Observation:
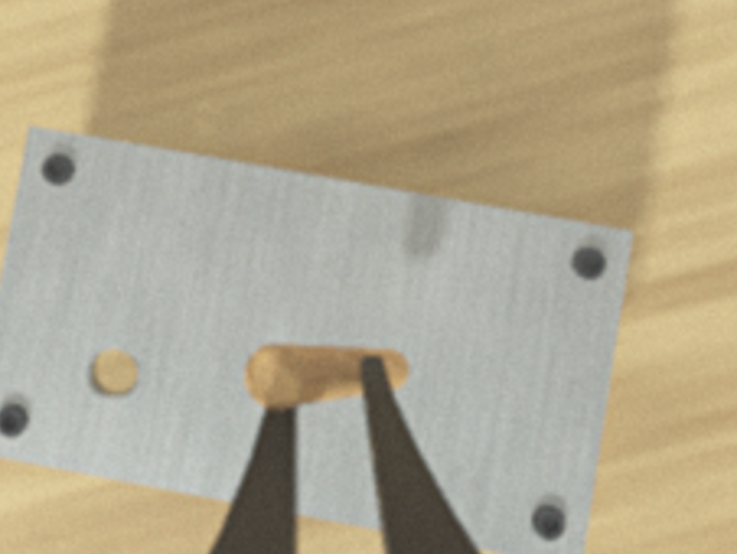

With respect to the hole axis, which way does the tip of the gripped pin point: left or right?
right
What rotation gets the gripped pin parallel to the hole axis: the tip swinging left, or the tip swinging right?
left
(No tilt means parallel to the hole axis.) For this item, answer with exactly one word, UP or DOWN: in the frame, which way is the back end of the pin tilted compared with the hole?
UP
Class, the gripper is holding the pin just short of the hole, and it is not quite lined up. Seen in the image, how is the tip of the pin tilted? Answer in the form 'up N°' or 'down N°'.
down 8°
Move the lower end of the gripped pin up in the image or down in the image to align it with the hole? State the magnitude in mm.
2.6 mm down
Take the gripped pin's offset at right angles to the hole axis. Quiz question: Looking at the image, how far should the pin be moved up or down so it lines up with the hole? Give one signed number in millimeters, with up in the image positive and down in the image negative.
-2.6 mm
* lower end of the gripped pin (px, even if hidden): (389, 369)
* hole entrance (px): (113, 373)
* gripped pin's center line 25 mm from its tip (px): (357, 371)
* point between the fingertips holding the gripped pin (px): (328, 375)
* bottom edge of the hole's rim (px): (113, 397)
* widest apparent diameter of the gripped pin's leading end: 35 px
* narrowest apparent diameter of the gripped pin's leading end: 33 px
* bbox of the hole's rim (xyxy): [90, 349, 136, 397]
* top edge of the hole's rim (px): (113, 349)
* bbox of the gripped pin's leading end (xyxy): [372, 352, 406, 386]
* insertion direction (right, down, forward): [0.05, 0.08, 1.00]
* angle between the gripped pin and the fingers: 21 deg
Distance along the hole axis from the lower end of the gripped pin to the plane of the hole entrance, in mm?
Hard to tell from nearly end-on: about 0 to 19 mm. A side view would settle it.
